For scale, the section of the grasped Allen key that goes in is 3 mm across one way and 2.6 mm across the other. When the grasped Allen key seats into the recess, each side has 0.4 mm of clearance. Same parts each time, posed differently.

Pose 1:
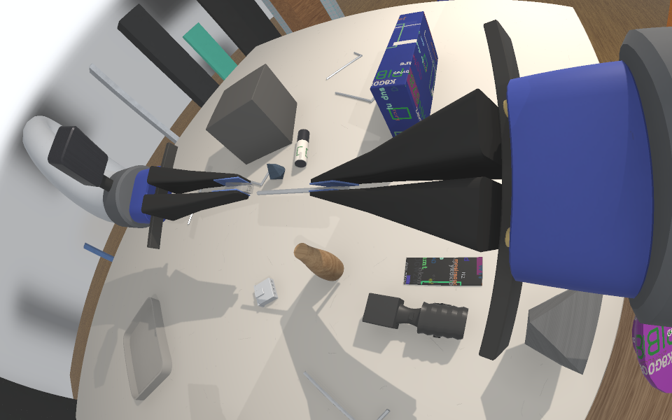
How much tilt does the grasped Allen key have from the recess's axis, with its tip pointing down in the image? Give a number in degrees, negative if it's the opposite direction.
+4.7

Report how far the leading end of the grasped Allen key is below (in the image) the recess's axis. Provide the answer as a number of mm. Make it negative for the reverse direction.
+3.1

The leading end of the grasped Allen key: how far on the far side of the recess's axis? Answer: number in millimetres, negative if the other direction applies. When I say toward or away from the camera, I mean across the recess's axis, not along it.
-2.8

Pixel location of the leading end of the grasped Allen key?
(257, 193)

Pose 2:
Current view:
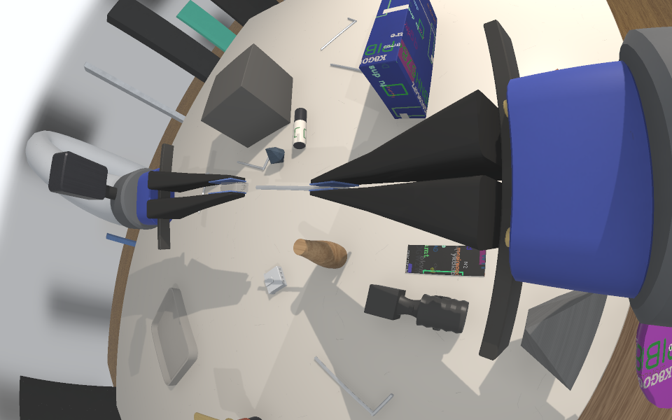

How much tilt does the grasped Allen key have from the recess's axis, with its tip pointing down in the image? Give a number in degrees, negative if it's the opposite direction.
0.0

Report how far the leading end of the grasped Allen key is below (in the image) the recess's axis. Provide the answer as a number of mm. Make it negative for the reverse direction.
0.0

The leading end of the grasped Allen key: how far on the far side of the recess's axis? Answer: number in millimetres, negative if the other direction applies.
0.0

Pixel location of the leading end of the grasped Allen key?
(256, 187)

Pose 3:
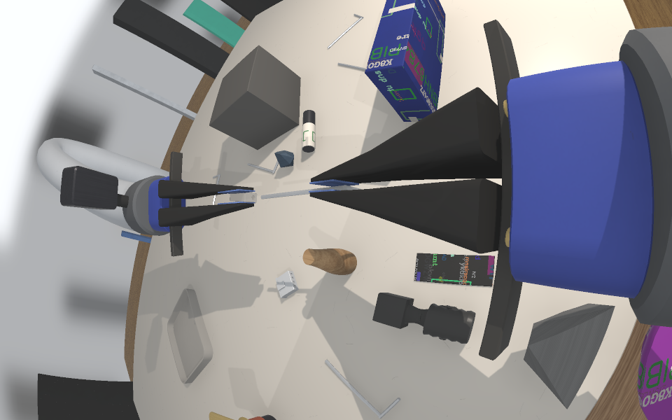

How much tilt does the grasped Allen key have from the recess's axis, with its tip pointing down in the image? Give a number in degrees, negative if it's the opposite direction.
+6.5

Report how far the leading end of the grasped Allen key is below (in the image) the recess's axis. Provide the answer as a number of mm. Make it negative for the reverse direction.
-0.6

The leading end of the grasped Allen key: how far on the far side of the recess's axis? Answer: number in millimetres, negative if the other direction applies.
+1.1

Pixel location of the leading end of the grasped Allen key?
(261, 197)

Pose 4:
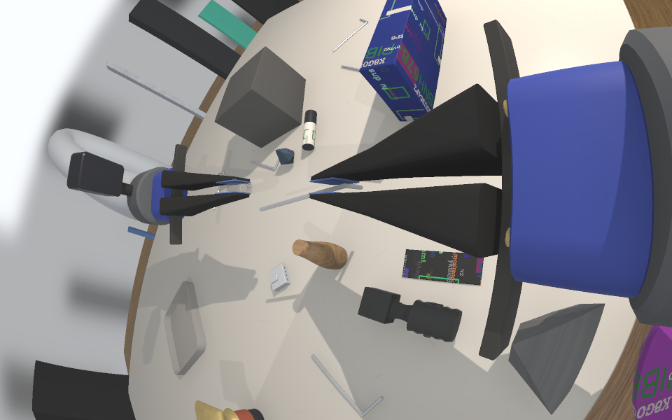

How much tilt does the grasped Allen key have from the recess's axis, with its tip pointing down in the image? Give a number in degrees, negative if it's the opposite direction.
+16.6

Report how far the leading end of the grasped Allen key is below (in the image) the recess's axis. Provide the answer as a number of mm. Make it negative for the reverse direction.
+14.8

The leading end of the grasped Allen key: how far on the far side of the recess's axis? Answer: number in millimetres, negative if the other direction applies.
-3.2

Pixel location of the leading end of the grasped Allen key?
(260, 209)

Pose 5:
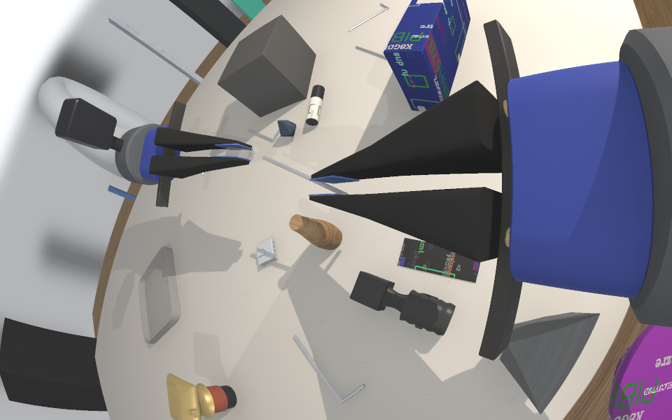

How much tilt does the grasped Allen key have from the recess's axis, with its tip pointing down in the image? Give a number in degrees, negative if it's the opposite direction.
-11.5

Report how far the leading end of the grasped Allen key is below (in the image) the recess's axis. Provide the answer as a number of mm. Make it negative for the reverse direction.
+0.4

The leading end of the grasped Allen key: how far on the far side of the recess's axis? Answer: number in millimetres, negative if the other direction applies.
+2.8

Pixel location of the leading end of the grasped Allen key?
(263, 157)

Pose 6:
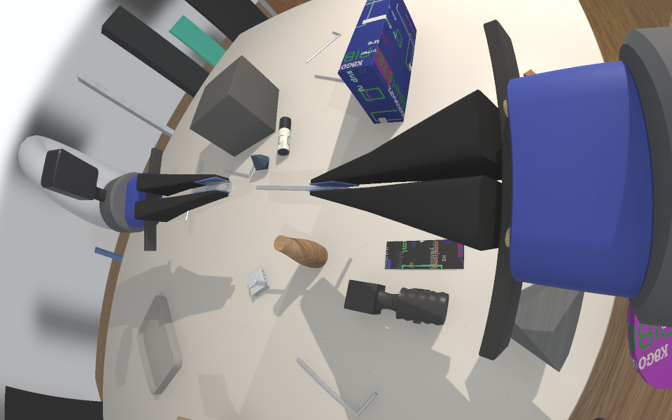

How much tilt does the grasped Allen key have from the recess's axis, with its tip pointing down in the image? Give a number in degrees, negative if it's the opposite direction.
-1.7

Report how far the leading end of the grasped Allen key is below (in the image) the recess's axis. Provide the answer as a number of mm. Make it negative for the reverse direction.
+1.4

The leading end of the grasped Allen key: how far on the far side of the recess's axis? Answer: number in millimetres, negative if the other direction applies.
+1.2

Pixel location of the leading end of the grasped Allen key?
(256, 187)

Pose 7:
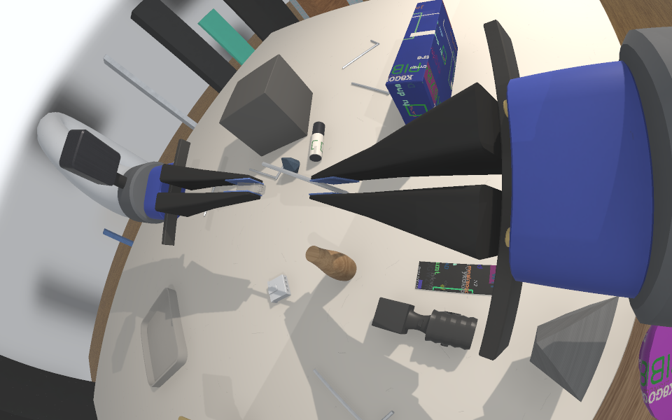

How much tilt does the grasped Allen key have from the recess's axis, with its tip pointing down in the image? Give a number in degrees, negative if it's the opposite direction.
-13.6

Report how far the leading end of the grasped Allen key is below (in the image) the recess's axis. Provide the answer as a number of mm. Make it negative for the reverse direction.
-18.2

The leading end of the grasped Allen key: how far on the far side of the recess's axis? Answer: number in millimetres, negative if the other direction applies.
-3.1

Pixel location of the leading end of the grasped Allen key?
(262, 163)

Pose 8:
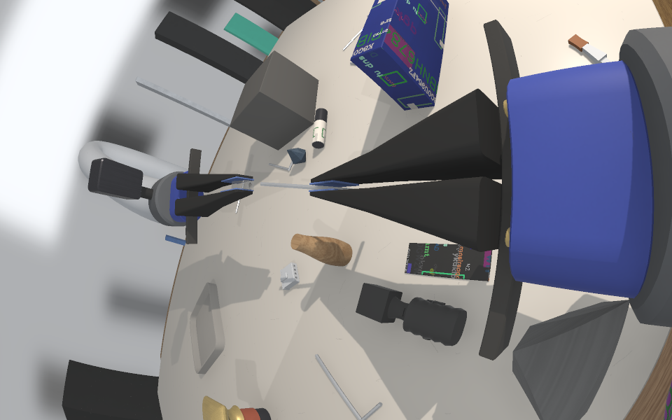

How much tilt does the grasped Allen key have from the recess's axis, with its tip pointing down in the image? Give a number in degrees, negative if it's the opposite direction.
-4.1

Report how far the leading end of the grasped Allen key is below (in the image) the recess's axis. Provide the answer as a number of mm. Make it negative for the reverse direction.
-0.4

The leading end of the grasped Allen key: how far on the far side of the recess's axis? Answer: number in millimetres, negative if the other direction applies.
-3.1

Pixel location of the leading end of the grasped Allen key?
(261, 183)
